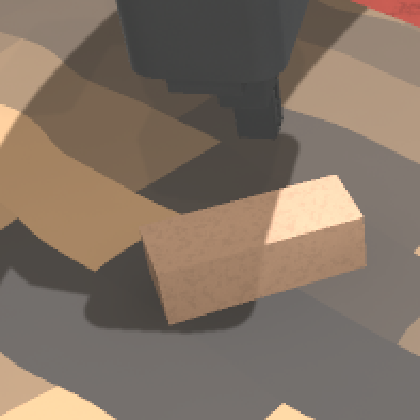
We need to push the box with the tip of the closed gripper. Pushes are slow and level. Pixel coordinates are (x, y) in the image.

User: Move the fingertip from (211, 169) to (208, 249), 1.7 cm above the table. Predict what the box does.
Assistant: It slides, and turns counterclockwise by about 35° (seen from above).
